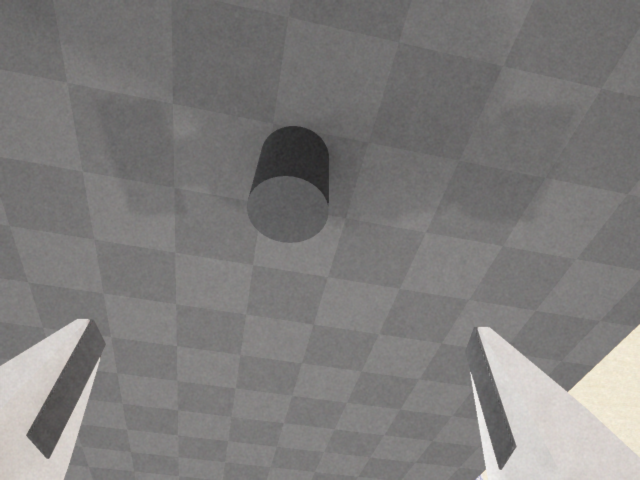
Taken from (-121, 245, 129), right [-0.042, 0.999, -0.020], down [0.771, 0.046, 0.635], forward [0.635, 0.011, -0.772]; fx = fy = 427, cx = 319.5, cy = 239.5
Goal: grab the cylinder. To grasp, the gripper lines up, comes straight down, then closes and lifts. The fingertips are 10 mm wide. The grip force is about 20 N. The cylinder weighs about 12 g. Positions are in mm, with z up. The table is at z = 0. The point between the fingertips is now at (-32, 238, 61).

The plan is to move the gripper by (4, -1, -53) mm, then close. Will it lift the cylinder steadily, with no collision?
No

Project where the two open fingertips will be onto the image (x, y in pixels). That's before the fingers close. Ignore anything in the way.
(163, 219) and (426, 224)

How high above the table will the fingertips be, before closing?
7 mm

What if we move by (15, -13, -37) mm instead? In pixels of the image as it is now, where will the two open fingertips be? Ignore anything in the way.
(119, 272) and (393, 277)

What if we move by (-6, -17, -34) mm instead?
(84, 229) and (390, 235)

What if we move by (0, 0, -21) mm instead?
(129, 274) and (451, 281)

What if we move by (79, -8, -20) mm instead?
(155, 413) and (385, 418)
